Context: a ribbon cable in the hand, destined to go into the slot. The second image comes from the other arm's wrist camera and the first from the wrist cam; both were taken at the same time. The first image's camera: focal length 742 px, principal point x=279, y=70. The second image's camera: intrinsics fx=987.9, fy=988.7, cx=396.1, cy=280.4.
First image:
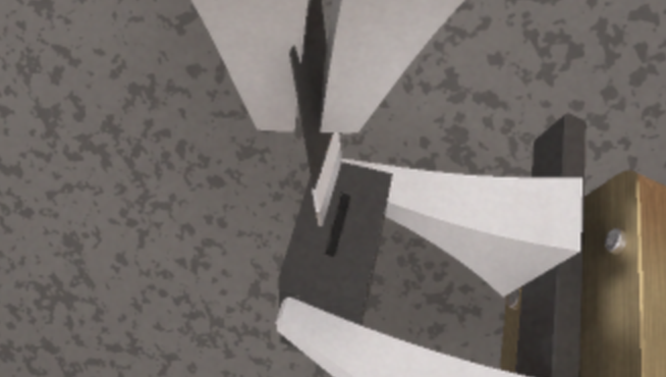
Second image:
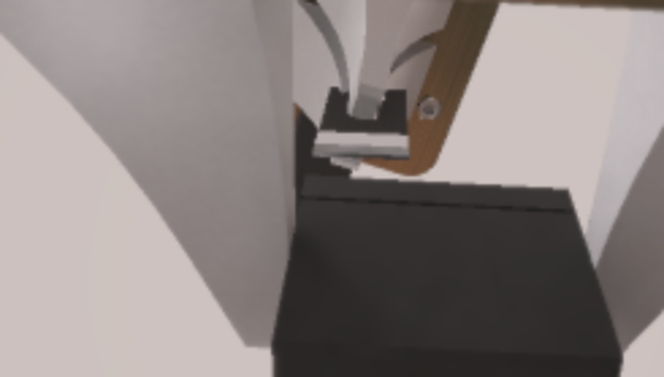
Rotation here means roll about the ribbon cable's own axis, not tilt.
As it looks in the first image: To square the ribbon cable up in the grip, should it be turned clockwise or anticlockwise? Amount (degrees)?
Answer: anticlockwise, 16°
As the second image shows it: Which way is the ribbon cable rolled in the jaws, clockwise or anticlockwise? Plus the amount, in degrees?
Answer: anticlockwise, 16°
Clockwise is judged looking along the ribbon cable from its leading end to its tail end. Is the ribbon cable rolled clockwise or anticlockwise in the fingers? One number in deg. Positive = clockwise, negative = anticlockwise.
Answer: -16
